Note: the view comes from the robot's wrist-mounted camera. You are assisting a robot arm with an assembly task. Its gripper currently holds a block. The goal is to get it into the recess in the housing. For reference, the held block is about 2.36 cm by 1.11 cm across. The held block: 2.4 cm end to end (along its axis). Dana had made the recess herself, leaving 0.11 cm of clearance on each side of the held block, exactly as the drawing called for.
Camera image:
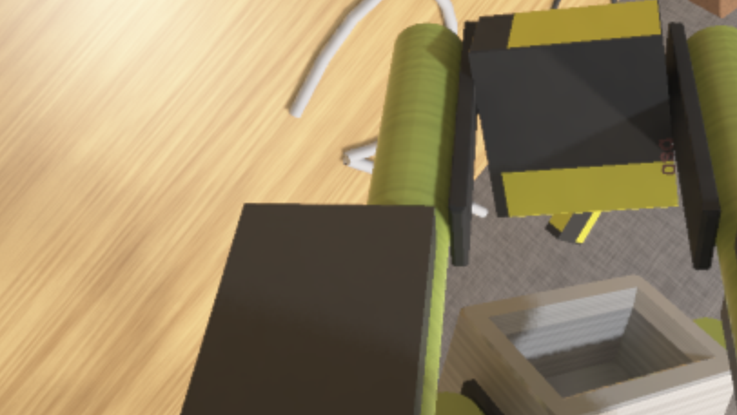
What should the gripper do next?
Swing the block's back end 21.0° right and 11.8° away from the camera, pivoting on its leading end. Twist it 41.1° counterclockwise, as seen from its back end. Shift the block 9 mm right and 3 mm away from the camera. Then push it straight in.
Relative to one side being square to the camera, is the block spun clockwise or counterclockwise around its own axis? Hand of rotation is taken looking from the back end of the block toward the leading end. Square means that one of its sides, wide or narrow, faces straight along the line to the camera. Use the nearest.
Clockwise
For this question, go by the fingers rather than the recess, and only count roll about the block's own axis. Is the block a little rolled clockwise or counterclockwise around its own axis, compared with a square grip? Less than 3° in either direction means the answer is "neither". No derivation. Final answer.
Clockwise
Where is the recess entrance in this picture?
[604, 337]
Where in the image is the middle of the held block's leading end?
[587, 189]
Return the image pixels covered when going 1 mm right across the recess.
7.2
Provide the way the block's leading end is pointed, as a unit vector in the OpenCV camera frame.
[0.15, 0.91, 0.39]
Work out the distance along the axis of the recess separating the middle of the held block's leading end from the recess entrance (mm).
22
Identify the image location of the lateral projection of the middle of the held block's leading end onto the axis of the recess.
[651, 202]
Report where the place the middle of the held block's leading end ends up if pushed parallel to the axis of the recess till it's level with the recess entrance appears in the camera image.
[542, 326]
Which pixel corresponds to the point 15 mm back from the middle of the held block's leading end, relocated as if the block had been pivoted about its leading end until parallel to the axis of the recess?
[620, 89]
